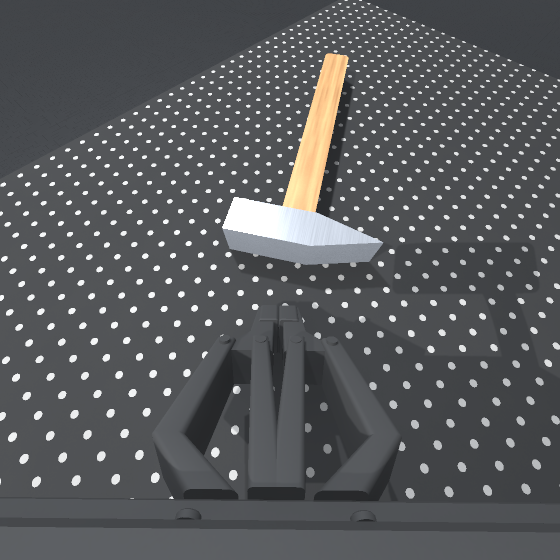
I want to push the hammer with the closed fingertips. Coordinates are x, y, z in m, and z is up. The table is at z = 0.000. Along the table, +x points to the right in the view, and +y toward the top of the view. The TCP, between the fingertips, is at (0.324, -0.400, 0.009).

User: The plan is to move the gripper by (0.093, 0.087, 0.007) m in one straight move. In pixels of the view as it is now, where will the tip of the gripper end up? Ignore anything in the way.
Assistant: (415, 192)

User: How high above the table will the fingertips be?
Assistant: 0.016 m

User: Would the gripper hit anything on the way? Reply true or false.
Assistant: true

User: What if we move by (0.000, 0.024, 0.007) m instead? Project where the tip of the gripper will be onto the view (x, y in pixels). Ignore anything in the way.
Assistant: (278, 278)

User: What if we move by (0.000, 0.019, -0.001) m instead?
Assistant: (278, 290)

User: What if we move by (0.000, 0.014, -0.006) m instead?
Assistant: (278, 300)
